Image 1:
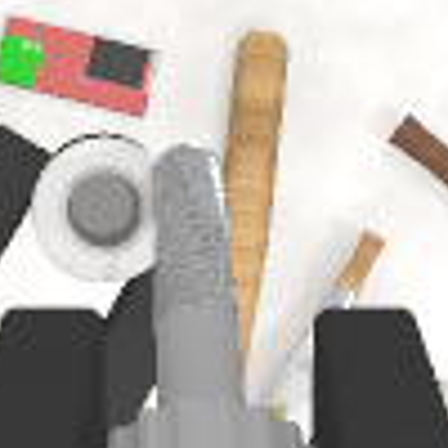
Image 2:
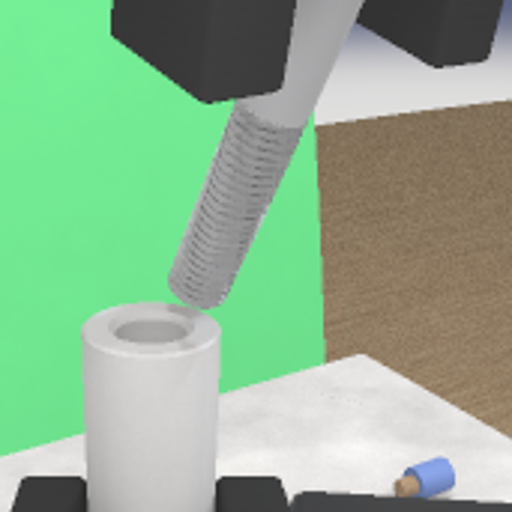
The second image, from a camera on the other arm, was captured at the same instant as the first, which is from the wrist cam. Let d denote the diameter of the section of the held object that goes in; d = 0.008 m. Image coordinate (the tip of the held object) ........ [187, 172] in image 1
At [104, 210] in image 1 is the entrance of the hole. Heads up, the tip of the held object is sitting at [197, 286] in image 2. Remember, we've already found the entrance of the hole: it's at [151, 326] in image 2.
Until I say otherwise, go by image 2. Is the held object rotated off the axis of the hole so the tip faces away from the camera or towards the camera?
Away
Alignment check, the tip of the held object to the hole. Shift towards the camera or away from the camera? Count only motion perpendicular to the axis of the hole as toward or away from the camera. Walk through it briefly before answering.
Tip at [197, 286], hole at [151, 326]
Gap along the axis ≈ 2.0 mm
Pushed straight in, it lands at [197, 300]
Its miss has a component of 26.1 px away from the camera
Scale that way ≈ 3.08 px/mm
Offset = 26.1 / 3.08 = 8.5 mm
Answer: Towards
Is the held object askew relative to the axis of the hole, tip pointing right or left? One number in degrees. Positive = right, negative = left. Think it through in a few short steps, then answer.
Tip at [197, 286]
30 mm back along its center line: [276, 100]
If it were straight, that would be at [201, 45]
The difference has a component of 67.9 px right
At about 9.18 px/mm, that's 67.9 / 9.18 = 7.4 mm
Its back end leans asin(7.4 / 30) = 14° that way, so its tip points left
Answer: -14
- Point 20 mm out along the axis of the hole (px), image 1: [106, 216]
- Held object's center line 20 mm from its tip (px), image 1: [193, 275]
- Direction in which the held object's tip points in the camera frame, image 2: [-0.24, 0.56, 0.79]
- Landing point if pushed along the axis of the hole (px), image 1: [186, 172]
